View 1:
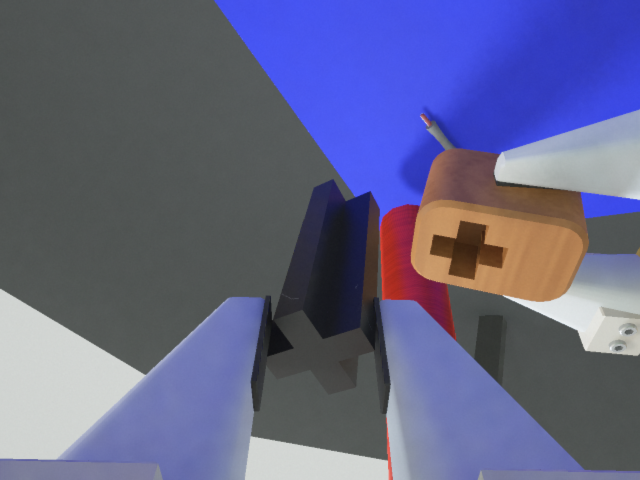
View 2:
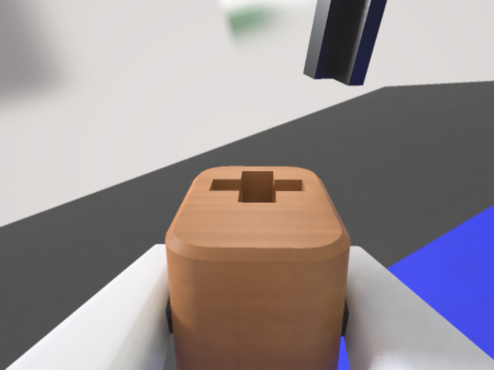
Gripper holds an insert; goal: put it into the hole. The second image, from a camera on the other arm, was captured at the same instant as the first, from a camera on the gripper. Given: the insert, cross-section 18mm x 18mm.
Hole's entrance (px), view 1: [467, 251]
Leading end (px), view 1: [341, 213]
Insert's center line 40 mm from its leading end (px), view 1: [321, 328]
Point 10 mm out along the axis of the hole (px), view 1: [464, 274]
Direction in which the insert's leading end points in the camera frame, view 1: [0.12, -0.53, 0.84]
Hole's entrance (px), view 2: [257, 184]
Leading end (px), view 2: [334, 76]
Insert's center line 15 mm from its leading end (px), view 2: [348, 18]
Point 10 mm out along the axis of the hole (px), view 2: [257, 140]
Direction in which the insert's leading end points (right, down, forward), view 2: [-0.12, 0.85, 0.51]
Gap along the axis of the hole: 21.4 mm
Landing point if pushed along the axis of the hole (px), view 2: [328, 150]
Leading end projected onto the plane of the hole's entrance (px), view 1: [362, 169]
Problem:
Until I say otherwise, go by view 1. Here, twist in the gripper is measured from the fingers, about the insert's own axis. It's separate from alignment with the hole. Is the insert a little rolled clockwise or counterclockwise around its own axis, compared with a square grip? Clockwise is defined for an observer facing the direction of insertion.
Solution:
Counterclockwise
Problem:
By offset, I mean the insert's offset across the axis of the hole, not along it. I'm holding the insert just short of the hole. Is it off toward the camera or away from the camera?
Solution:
It's off toward the camera.
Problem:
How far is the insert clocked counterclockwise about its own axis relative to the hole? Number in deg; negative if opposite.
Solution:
+29.7
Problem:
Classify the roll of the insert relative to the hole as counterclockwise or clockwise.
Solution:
Counterclockwise
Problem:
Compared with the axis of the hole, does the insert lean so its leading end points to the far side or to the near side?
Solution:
Far side
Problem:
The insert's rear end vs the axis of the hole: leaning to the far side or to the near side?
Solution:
Near side
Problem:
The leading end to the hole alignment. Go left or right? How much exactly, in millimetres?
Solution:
Right, 34.0 mm
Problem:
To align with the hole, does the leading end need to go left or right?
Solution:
Right
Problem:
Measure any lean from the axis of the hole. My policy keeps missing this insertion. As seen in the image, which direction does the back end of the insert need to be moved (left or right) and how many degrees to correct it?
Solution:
Left, 10.1 degrees
